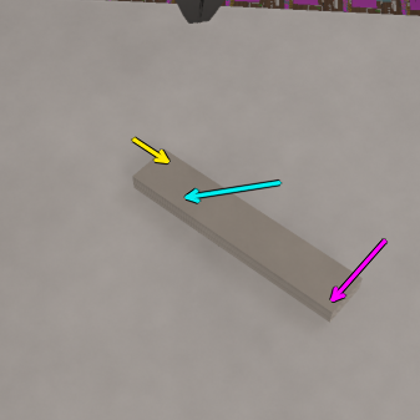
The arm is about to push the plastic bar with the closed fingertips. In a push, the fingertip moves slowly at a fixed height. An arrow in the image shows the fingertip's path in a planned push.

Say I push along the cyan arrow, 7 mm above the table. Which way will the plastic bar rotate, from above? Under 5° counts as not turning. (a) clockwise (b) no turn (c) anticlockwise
c
